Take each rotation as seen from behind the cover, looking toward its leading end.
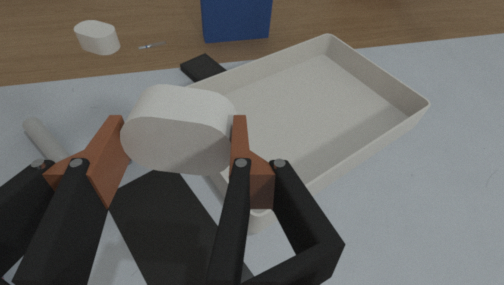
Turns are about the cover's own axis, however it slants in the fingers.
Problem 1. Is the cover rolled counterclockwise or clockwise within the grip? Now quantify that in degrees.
9° clockwise

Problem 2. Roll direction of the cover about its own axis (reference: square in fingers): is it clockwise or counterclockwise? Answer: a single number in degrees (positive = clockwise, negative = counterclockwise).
9
